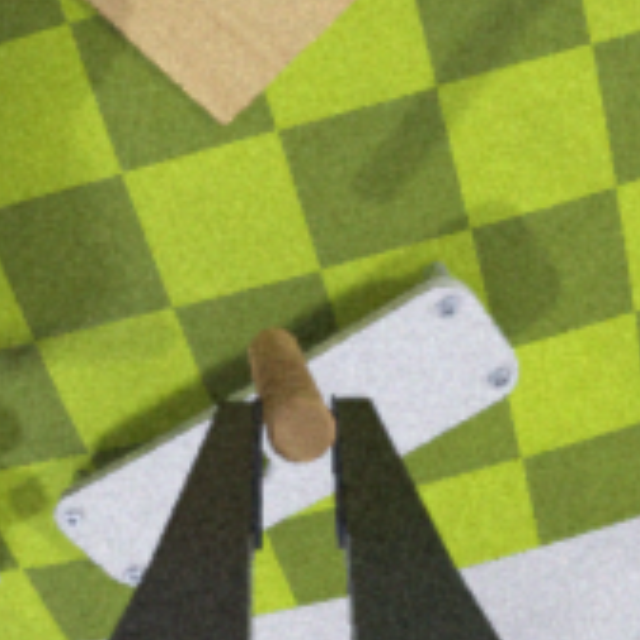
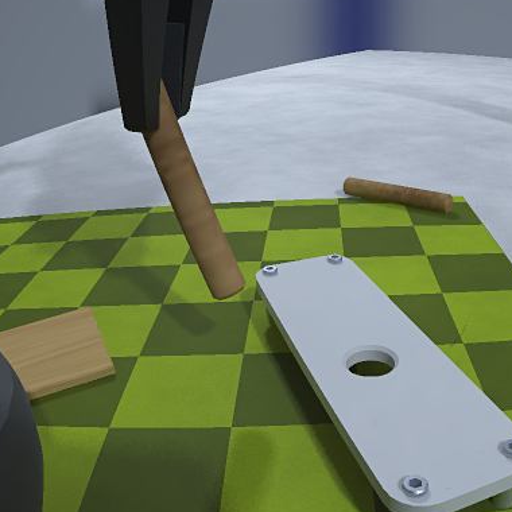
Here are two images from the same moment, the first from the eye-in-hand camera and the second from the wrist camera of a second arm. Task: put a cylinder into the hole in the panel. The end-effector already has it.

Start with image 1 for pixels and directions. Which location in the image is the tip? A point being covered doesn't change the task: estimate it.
[272, 350]

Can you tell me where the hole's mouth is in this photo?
[244, 467]

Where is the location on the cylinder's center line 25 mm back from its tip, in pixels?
[282, 377]

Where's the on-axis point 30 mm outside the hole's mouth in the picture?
[243, 555]

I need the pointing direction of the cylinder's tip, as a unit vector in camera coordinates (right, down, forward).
[-0.10, 0.04, 0.99]

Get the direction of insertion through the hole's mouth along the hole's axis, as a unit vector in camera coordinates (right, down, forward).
[-0.05, -0.33, 0.94]

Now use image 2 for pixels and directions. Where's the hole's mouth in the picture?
[370, 360]

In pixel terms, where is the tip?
[230, 293]

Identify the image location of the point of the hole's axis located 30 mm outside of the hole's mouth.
[370, 251]

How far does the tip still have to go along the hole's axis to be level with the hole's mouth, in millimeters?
11.7 mm

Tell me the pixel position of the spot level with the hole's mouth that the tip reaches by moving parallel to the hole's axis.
[235, 330]

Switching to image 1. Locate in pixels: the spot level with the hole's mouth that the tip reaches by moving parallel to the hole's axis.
[272, 321]

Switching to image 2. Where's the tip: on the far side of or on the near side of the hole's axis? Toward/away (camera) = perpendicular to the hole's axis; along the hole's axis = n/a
Far side

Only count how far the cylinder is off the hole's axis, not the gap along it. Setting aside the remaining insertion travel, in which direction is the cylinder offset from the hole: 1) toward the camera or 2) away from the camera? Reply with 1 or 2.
2

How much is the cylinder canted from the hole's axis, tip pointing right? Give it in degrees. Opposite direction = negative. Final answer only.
19.1

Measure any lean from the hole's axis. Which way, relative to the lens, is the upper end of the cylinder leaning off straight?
Away from the lens
